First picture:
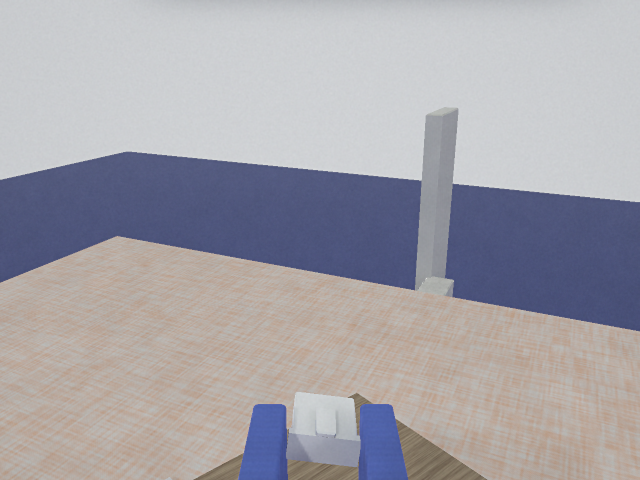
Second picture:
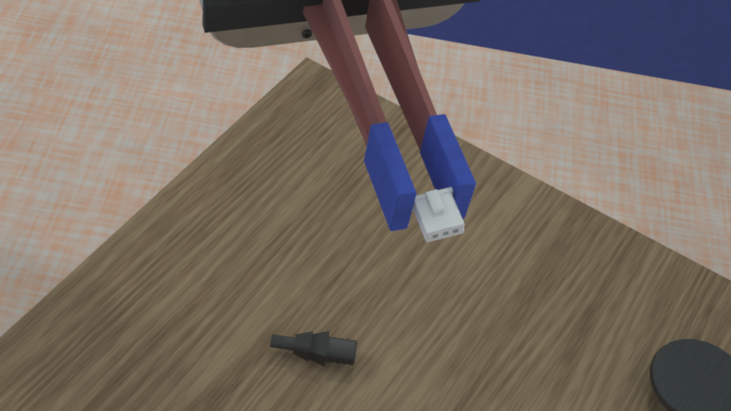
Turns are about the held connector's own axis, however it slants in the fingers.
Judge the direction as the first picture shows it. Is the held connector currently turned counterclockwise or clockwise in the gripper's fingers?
Clockwise

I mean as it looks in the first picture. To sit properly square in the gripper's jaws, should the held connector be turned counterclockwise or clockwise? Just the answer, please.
Counterclockwise

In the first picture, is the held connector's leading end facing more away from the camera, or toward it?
Away

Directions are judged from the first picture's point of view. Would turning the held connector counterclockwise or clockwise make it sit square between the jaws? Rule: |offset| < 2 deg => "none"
Counterclockwise

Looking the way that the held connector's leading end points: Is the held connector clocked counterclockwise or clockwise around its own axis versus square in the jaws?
Clockwise
